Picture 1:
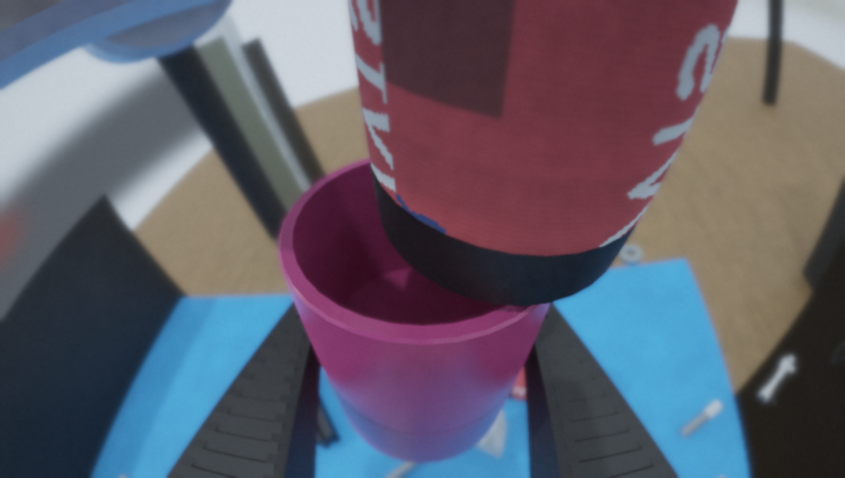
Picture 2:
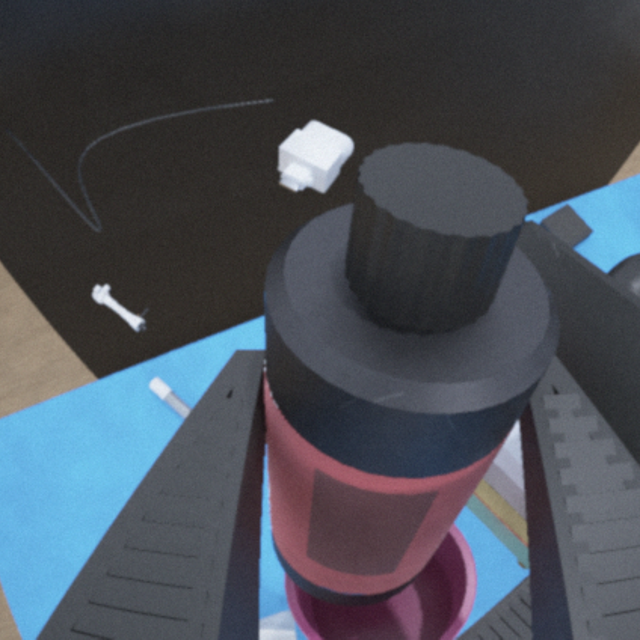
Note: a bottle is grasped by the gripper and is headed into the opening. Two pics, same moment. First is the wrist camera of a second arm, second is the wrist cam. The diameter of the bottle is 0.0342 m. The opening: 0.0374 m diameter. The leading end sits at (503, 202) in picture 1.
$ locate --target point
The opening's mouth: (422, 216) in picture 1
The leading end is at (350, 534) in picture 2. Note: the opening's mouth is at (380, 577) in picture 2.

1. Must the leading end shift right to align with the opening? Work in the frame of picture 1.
no
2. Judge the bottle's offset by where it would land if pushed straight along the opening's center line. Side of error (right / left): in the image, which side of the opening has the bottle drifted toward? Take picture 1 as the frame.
Right
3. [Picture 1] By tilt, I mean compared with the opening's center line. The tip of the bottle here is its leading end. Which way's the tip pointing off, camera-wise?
Away from the camera.
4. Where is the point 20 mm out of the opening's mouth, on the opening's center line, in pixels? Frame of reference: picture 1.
(422, 79)
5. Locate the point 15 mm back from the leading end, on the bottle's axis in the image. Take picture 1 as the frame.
(520, 109)
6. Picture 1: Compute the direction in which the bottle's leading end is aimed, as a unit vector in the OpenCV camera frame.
[0.02, 0.62, 0.79]
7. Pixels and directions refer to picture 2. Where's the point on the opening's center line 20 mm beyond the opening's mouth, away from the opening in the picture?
(379, 556)
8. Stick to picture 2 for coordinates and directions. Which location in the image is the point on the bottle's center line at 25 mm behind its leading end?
(364, 484)
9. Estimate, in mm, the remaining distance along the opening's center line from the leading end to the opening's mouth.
3 mm
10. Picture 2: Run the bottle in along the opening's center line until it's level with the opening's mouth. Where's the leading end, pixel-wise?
(351, 538)
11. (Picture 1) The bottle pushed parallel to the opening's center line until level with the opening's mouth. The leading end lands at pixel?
(500, 219)
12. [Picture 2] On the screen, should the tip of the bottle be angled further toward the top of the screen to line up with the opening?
Yes
